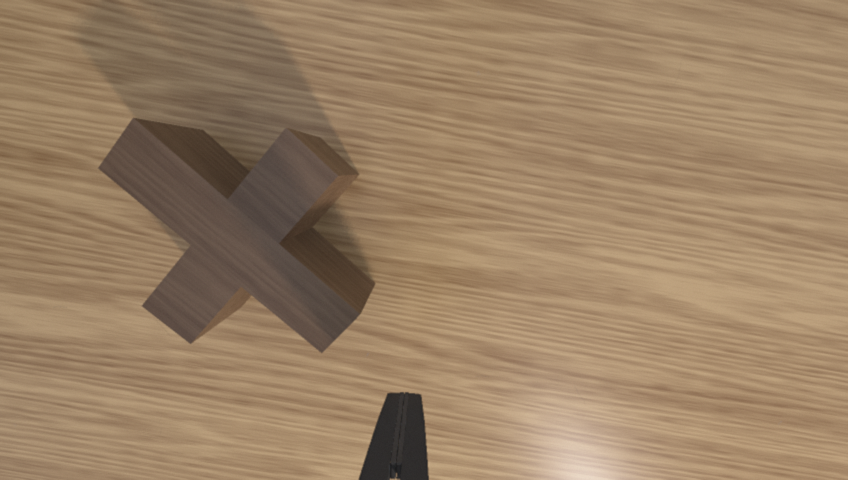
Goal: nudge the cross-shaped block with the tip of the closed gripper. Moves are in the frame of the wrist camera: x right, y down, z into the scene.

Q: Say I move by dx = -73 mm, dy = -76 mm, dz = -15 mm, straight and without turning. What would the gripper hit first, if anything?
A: The cross-shaped block

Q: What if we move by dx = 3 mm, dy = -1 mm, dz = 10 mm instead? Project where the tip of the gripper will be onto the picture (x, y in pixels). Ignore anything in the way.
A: (412, 386)

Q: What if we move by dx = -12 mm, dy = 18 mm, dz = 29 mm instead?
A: (384, 405)
